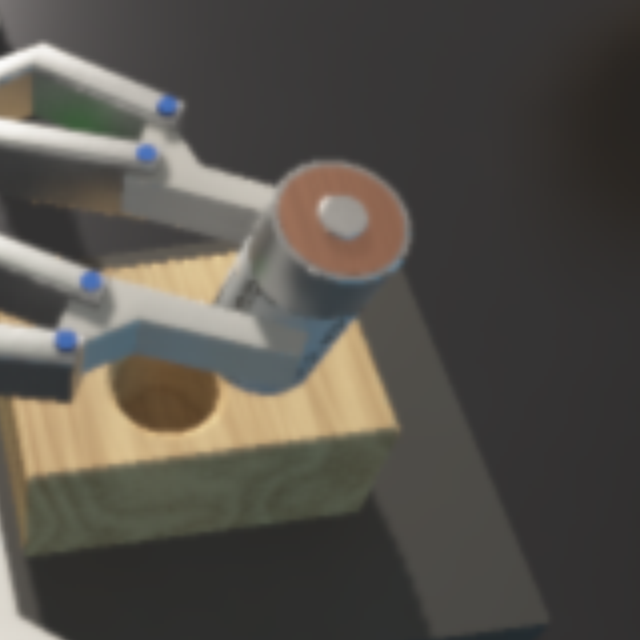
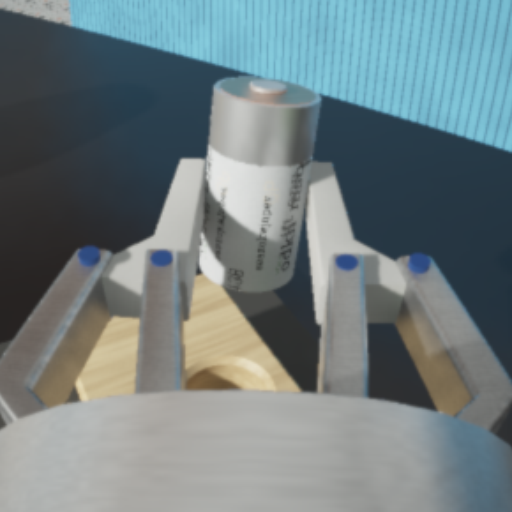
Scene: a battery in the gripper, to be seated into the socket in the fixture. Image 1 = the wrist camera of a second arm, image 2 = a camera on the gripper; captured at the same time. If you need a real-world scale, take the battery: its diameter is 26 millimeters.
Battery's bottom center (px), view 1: (258,342)
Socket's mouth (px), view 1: (166,385)
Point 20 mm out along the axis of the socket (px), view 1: (176,338)
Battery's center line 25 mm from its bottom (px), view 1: (296,286)
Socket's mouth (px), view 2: (224,394)
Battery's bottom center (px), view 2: (246,265)
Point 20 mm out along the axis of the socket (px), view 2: (222,352)
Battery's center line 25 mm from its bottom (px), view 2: (256,183)
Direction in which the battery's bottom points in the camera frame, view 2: [-0.12, 0.93, 0.34]
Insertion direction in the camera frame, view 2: [-0.03, 0.87, 0.49]
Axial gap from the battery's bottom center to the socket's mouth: 35.5 mm
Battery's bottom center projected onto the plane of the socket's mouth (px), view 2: (246,348)
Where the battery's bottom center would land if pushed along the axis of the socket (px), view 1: (233,426)
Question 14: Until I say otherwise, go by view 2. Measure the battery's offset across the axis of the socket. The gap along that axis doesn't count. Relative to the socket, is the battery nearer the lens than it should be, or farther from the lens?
Farther
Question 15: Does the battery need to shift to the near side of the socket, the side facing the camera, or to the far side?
near
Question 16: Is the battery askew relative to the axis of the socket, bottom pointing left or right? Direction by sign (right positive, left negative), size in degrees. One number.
-5.5
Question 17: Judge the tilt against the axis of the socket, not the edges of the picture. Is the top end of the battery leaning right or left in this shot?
Right.
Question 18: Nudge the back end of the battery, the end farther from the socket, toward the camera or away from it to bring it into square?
Toward the camera
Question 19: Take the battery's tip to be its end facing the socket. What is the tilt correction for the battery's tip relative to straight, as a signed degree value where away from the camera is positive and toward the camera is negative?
+8.9°
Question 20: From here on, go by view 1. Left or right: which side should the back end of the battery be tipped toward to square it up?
Left
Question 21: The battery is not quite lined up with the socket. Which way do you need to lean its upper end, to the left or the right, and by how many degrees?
To the left, 8.7°
